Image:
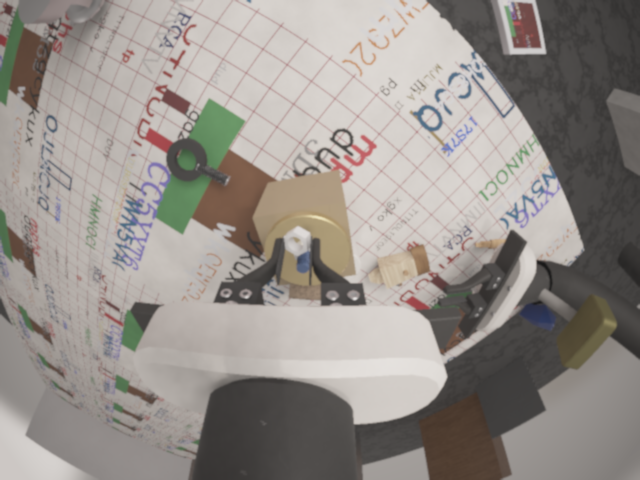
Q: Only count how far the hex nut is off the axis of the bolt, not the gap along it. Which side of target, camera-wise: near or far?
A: Near.
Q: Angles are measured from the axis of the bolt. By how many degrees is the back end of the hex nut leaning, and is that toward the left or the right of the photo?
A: 20°, toward the left.
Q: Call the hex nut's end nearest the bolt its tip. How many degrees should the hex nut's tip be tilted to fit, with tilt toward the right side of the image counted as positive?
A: -20°
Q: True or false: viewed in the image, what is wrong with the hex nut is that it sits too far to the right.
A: False
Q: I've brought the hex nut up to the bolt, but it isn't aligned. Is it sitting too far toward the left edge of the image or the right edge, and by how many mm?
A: The left edge, 3 mm
